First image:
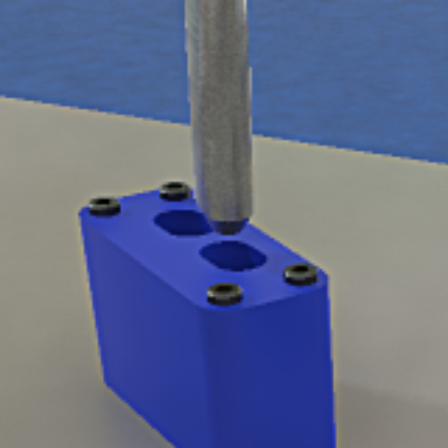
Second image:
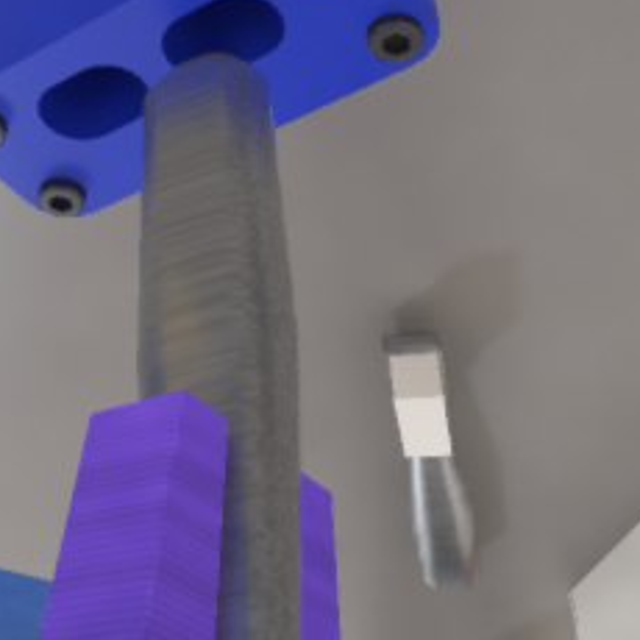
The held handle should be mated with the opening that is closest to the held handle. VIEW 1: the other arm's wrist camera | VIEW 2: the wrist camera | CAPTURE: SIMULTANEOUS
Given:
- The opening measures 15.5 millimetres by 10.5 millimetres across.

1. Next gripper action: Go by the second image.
Tilt the held handle's rear end 4° to the left and 3° further from the camera, pivoting on its leading end. Turn it 13° anticlockwise, as seen from its rear end. Move the held handle 1.8 mm to the right and 1.4 mm nearer to the camera. Then push it straight in.
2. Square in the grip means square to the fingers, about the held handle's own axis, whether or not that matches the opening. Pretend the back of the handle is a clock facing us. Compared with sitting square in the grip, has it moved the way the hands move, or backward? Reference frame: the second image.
It has moved the way the hands move, 13°.
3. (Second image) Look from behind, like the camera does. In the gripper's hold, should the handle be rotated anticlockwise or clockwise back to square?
It should be rotated anticlockwise by 13 degrees.
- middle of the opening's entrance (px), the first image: [233, 255]
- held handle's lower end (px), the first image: [225, 224]
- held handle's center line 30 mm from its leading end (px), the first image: [218, 63]
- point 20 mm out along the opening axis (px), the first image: [224, 149]
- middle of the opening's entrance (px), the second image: [222, 37]
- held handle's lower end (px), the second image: [204, 76]
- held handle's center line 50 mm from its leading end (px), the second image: [224, 510]
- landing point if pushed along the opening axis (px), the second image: [206, 44]
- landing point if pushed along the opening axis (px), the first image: [227, 251]
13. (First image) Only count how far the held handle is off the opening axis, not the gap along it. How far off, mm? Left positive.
1.0 mm
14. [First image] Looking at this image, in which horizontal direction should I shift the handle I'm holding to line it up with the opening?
To the right.
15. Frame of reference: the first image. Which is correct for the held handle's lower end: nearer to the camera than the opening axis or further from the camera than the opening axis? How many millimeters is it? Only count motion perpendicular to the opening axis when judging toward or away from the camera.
further, 2.0 mm
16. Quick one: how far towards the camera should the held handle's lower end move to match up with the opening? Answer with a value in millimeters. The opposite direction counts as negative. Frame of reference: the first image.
2.0
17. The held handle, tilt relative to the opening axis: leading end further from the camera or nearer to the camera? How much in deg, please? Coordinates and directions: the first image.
further, 5°
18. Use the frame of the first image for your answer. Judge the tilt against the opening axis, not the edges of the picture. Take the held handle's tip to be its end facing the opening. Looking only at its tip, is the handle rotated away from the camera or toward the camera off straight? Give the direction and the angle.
Away from the camera, 5°
